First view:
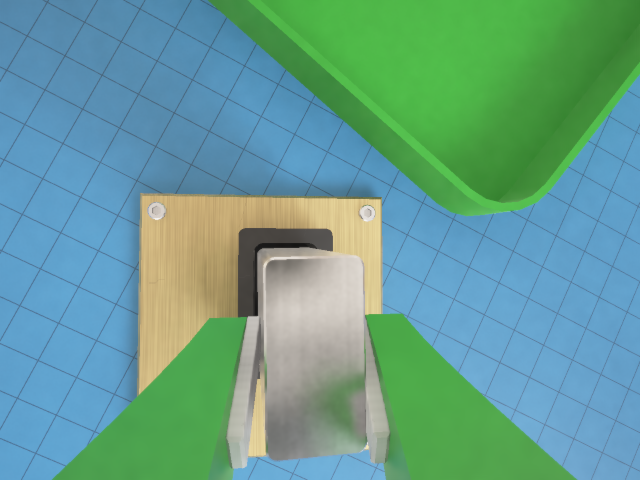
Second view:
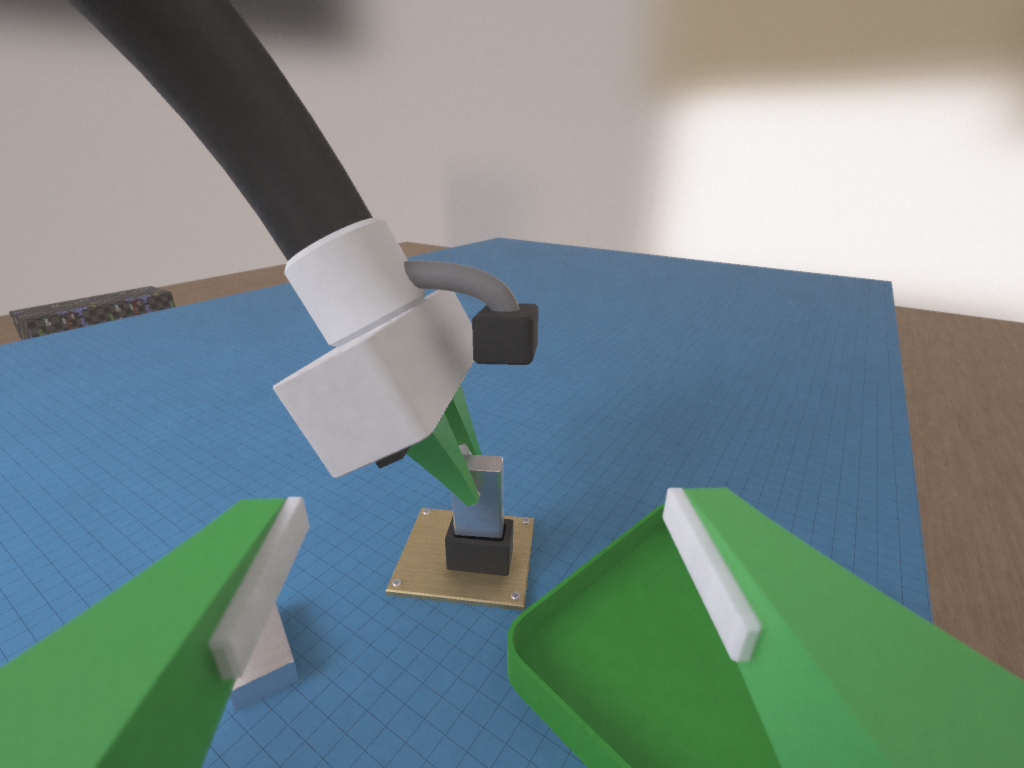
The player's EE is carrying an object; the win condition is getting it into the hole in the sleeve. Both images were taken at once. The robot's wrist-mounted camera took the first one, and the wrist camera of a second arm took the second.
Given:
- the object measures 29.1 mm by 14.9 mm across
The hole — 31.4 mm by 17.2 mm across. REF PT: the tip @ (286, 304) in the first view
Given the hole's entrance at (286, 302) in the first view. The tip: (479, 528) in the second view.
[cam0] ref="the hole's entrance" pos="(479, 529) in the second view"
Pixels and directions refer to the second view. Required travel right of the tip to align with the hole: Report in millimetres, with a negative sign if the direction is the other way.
0.2

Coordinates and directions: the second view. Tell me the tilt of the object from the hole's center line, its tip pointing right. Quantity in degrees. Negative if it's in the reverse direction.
1

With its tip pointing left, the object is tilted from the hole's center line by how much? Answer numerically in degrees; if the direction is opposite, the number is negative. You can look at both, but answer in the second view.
-1

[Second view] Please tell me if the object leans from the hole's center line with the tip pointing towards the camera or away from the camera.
Away

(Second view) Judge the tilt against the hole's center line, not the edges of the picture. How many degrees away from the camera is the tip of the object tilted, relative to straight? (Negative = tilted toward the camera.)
2°

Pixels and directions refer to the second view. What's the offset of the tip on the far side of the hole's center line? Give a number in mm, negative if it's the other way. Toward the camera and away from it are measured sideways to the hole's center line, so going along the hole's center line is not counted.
-0.1

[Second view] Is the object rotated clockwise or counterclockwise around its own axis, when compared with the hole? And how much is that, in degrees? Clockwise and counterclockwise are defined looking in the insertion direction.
1° counterclockwise
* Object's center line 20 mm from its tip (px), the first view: (295, 318)
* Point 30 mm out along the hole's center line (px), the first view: (294, 323)
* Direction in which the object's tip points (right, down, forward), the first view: [-0.16, 0.02, 0.99]
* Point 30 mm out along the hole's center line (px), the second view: (479, 490)
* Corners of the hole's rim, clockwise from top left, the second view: (457, 518), (507, 523), (503, 542), (451, 537)
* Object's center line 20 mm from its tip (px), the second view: (478, 502)
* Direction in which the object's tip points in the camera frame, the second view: [0.01, 0.89, 0.46]
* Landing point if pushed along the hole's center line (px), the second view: (479, 530)
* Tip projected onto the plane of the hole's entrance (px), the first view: (286, 303)
